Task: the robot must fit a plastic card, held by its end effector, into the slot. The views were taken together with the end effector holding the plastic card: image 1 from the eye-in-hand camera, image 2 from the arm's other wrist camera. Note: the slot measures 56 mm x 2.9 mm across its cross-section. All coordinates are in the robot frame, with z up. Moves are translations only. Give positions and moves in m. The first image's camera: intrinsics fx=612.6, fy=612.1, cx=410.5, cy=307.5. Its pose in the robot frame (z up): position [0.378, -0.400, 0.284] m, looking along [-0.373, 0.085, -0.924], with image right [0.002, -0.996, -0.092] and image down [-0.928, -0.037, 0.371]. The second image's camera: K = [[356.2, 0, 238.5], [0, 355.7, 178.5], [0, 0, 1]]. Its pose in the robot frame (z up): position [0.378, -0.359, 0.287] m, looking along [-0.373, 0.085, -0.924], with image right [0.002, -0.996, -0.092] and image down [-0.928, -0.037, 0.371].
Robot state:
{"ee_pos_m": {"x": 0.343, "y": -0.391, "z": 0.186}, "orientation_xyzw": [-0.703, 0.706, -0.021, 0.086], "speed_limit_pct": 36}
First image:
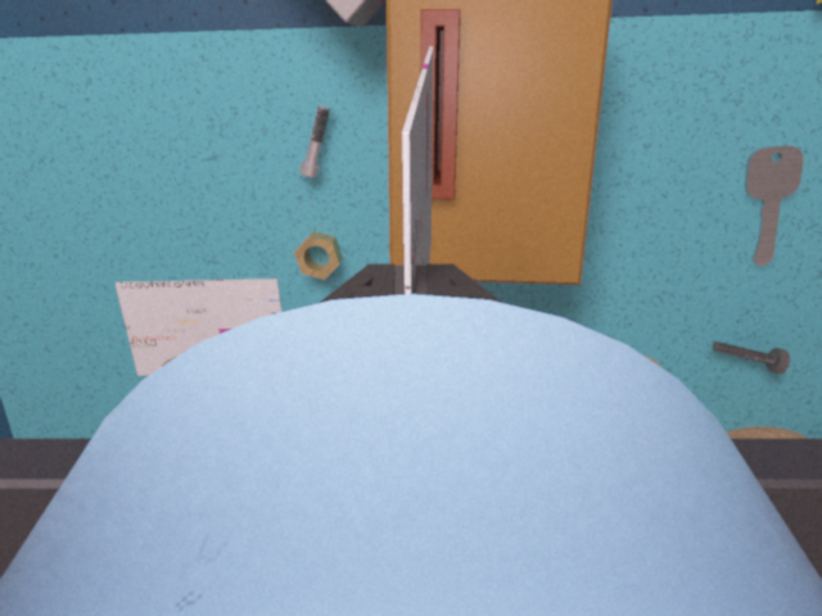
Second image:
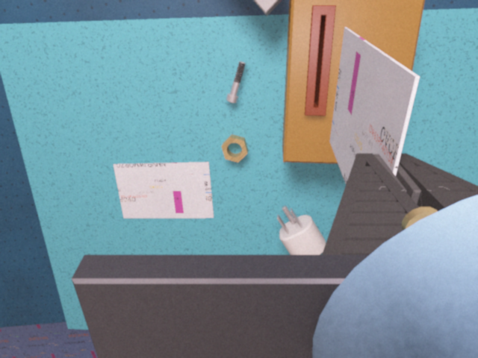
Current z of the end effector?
0.186 m
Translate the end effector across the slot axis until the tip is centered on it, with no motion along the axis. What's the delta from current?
{"x": 0.007, "y": 0.001, "z": 0.000}
